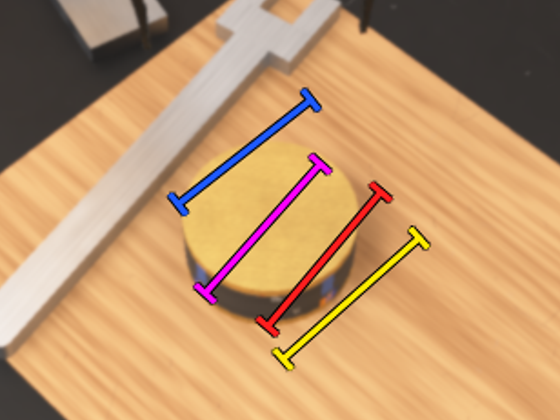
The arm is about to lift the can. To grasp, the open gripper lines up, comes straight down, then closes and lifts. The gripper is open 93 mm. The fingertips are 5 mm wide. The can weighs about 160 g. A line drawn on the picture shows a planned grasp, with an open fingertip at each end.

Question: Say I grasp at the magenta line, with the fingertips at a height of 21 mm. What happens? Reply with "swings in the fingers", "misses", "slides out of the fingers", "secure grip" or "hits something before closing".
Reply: secure grip
